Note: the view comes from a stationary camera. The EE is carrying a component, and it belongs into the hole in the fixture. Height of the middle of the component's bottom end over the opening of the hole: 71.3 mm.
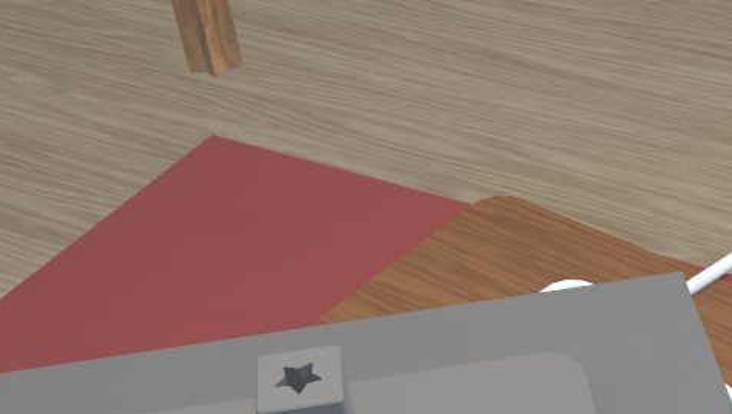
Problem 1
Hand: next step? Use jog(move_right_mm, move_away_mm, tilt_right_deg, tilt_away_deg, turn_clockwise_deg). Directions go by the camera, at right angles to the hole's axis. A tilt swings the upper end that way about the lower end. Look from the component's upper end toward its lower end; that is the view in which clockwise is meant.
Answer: jog(0.1, -0.1, -1, 0, 0)
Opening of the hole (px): (298, 377)
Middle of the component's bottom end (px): (216, 65)
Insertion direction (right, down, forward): [0.03, 0.74, 0.67]
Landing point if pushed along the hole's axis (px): (297, 377)
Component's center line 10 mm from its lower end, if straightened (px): (202, 10)
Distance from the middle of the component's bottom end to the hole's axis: 0.2 mm
